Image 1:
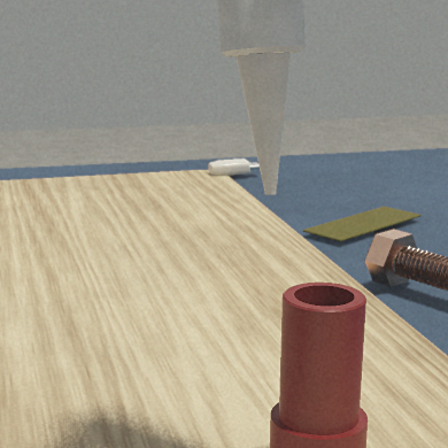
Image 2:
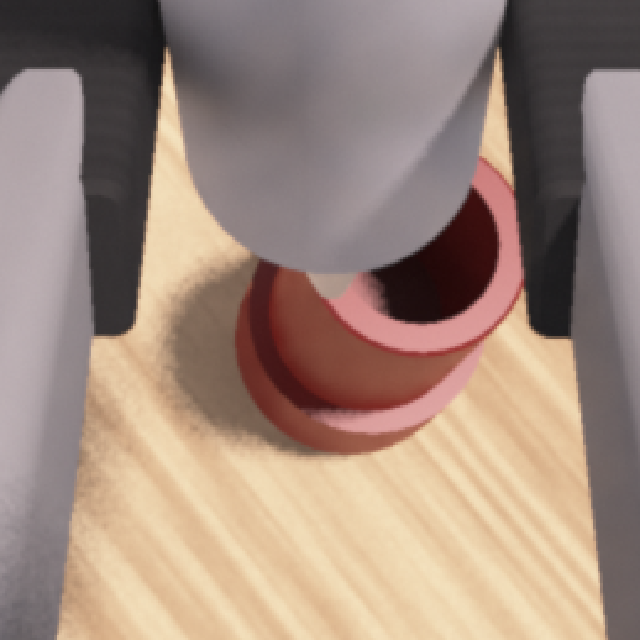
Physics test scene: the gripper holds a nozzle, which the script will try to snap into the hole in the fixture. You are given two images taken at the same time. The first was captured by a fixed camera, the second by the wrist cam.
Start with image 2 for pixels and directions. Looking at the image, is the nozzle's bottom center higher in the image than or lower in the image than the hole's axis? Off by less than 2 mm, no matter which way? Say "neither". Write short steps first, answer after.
Bottom at (332, 283), hole at (418, 242)
Gap along the axis ≈ 24.2 mm
Pushed straight in, it lands at (295, 343)
Its miss has a component of 103.4 px toward the bottom of the picture
Scale that way ≈ 12.15 px/mm
Offset = 103.4 / 12.15 = 8.5 mm
Answer: Lower

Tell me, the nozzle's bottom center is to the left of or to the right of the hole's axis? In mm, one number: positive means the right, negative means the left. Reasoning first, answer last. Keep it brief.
Bottom at (332, 283), hole at (418, 242)
Gap along the axis ≈ 24.2 mm
Pushed straight in, it lands at (295, 343)
Its miss has a component of 123.9 px to the left
Scale that way ≈ 12.22 px/mm
Offset = 123.9 / 12.22 = 10.1 mm
Answer: -10.1

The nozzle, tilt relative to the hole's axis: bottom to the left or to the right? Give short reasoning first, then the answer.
Bottom at (332, 283)
30 mm back along its center line: (332, 133)
If it were straight, that would be at (394, 181)
The difference has a component of 60.6 px to the left
At about 16.91 px/mm, that's 60.6 / 16.91 = 3.6 mm
Its top leans asin(3.6 / 30) = 7° that way, so its bottom points to the right
Answer: Right

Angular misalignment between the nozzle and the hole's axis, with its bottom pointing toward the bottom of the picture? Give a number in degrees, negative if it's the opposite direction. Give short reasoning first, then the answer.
Bottom at (332, 283)
30 mm back along its center line: (332, 133)
If it were straight, that would be at (394, 181)
The difference has a component of 48.2 px toward the top of the picture
At about 16.52 px/mm, that's 48.2 / 16.52 = 2.9 mm
Its top leans asin(2.9 / 30) = 6° that way, so its bottom points toward the bottom of the picture
Answer: +6
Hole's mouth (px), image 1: (324, 295)
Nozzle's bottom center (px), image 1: (270, 194)
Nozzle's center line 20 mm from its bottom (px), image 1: (265, 99)
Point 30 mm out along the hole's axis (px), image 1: (330, 164)
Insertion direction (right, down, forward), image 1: [0.00, 0.95, 0.32]
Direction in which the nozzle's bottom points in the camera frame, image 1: [0.07, 0.98, 0.18]
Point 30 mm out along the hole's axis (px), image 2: (485, 150)
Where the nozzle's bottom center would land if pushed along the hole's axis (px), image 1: (268, 300)

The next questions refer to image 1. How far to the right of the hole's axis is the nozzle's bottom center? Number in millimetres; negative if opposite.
-12.4

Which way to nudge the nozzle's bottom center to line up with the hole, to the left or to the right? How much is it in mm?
12.4 mm right
